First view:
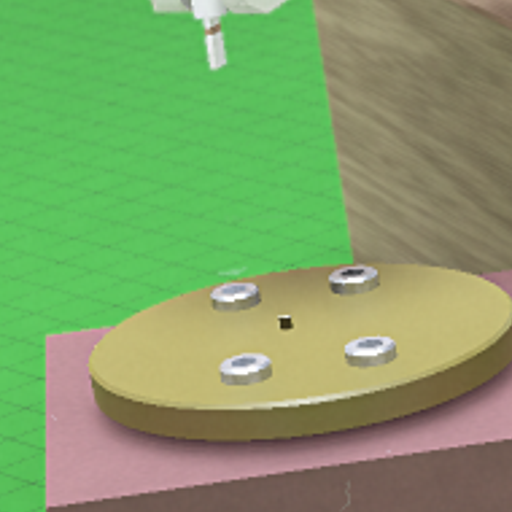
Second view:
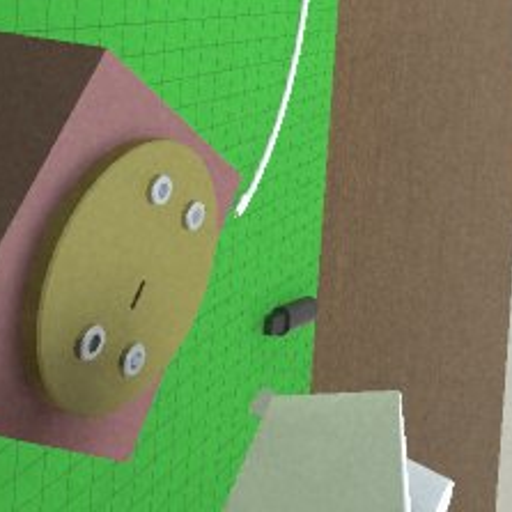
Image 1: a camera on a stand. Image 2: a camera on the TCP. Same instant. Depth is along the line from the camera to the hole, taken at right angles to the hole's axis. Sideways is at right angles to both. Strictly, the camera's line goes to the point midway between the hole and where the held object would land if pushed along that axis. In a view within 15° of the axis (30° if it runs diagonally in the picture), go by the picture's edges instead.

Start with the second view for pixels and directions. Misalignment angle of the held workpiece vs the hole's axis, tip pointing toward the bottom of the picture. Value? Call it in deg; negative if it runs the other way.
-8
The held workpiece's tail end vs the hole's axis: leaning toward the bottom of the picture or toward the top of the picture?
Down
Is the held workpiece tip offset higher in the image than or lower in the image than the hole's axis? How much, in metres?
Lower, 0.0077 m
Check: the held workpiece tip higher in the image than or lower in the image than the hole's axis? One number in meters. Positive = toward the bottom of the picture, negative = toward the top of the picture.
0.0077
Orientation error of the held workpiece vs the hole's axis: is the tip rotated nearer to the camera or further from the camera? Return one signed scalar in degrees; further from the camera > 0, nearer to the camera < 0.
1
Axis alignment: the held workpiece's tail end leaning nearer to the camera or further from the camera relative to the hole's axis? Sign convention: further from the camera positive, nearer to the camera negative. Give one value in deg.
-1
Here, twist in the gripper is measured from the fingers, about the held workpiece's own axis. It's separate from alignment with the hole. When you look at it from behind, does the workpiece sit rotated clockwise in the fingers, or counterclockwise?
counterclockwise
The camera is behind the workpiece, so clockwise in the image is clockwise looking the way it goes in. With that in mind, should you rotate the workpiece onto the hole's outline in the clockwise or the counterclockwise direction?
Rotate it in the counterclockwise direction.
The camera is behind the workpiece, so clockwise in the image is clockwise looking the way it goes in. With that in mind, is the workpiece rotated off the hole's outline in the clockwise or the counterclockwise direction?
It's rotated off in the clockwise direction.
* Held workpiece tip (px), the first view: (218,66)
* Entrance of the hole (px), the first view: (285,322)
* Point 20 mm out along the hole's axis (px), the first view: (252,119)
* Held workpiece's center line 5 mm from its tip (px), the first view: (210,13)
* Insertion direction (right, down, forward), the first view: [0.08, 0.90, 0.43]
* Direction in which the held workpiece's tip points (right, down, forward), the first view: [0.09, 0.95, 0.30]
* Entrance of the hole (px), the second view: (138,295)
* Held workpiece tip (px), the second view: (255,399)
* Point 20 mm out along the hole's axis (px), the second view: (248,330)
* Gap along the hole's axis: 0.0234 m
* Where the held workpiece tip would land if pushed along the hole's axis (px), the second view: (123,351)
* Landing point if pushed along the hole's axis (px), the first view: (257,302)
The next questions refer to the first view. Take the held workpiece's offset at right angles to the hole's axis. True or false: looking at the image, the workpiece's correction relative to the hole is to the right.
True
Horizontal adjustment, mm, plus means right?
2.3 mm
